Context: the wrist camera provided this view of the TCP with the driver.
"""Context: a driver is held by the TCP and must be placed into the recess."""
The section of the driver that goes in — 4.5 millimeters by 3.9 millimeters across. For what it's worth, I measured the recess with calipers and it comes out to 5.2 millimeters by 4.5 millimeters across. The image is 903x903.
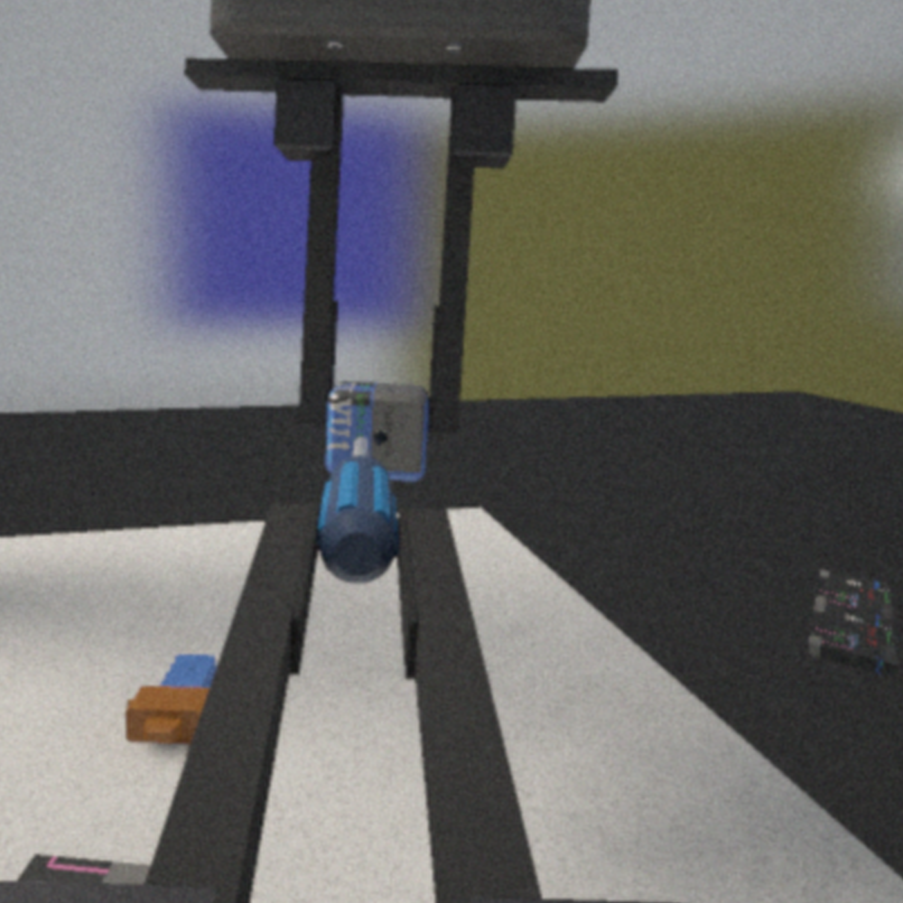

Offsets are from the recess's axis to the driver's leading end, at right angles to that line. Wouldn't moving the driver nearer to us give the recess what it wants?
No

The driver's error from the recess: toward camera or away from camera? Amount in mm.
Toward camera, 1.6 mm.

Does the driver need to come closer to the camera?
No.

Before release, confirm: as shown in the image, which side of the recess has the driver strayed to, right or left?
Left

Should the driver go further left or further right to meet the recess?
right

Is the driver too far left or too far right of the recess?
left

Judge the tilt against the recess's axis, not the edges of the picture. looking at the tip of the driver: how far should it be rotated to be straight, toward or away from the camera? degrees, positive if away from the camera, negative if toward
-2°

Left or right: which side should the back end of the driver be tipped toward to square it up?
Left

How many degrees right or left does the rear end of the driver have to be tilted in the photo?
5° left.
